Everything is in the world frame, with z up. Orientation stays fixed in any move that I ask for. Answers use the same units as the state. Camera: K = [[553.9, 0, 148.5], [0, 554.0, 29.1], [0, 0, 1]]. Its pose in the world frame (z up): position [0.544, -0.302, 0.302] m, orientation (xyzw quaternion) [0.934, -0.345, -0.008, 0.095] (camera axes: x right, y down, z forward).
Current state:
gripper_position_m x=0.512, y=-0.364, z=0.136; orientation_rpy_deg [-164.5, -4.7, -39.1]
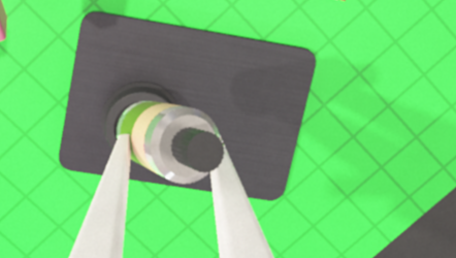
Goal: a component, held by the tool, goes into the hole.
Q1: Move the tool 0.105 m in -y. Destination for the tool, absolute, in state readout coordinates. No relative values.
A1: x=0.512, y=-0.469, z=0.136
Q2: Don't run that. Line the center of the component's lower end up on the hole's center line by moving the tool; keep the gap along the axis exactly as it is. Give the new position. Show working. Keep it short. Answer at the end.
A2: Now at x=0.512, y=-0.364, z=0.136
Move by x=-0.011, y=-0.015, z=0.000
x: 0.512 - 0.011 = 0.501
y: -0.364 - 0.015 = -0.379
z: 0.136 + 0.000 = 0.136
Final answer: x=0.501, y=-0.379, z=0.136
